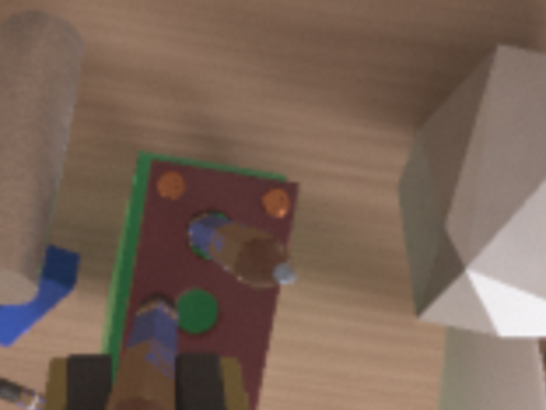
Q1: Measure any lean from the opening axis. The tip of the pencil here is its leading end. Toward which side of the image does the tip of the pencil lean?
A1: Right
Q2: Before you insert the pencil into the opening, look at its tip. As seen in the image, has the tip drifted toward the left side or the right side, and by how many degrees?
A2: The right side, 5 degrees
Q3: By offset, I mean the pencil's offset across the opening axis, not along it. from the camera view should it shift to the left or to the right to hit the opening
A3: to the right
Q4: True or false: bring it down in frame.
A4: True
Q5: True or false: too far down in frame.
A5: False
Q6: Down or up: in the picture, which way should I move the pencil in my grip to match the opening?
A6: down
